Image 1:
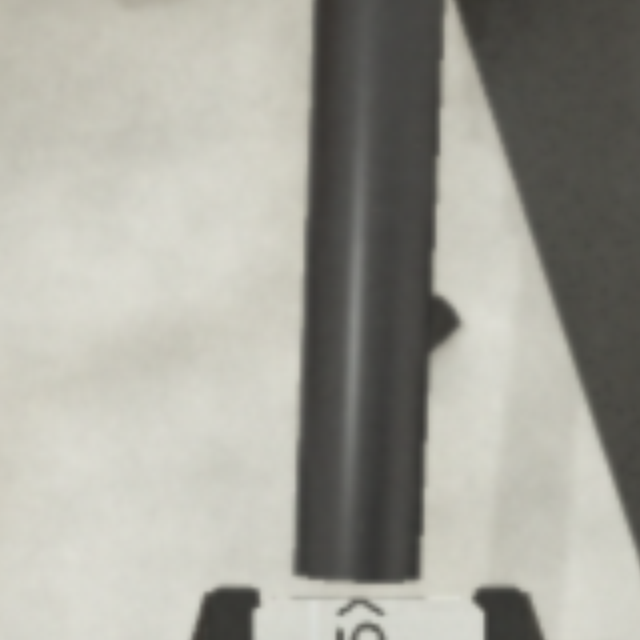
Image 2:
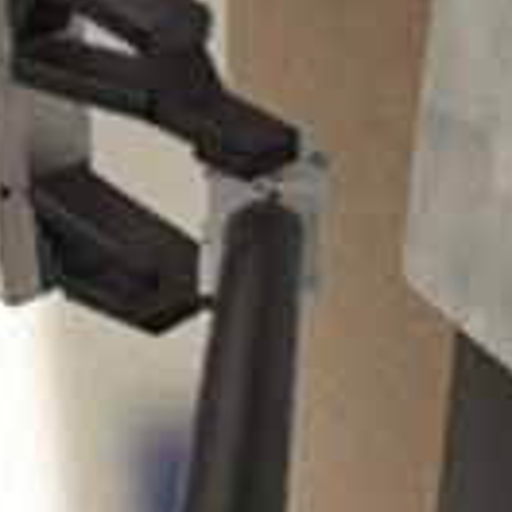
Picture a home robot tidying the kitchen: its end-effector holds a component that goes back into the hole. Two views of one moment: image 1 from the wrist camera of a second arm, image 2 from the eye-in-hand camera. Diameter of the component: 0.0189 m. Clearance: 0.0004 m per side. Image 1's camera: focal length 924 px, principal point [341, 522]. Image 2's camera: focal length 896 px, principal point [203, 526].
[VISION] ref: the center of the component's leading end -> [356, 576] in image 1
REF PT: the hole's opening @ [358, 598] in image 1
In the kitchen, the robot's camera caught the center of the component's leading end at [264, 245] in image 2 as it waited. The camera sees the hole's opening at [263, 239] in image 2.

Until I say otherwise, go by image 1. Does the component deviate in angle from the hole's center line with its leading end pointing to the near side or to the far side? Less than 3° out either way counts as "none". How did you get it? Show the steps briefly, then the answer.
Leading end at [356, 576]
50 mm back along its center line: [370, 231]
If it were straight, that would be at [356, 243]
The difference has a component of 13.8 px to the near side
At about 2.55 px/mm, that's 13.8 / 2.55 = 5.4 mm
Its back end leans asin(5.4 / 50) = 6° that way, so its leading end points to the far side
Answer: far side
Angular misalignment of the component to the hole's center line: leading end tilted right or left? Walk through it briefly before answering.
Leading end at [356, 576]
50 mm back along its center line: [370, 231]
If it were straight, that would be at [356, 243]
The difference has a component of 13.7 px right
At about 6.78 px/mm, that's 13.7 / 6.78 = 2.0 mm
Its back end leans asin(2.0 / 50) = 2° that way, so its leading end points left
Answer: left
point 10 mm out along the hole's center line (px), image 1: [358, 530]
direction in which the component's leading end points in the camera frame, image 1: [-0.04, 1.00, 0.04]
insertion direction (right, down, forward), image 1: [0.00, 1.00, -0.07]
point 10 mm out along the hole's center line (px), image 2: [265, 260]
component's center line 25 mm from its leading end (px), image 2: [256, 306]
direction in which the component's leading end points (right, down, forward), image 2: [0.11, -0.74, 0.66]
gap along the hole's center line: 3.3 mm
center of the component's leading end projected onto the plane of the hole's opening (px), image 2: [263, 238]
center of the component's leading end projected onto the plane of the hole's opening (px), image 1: [356, 598]
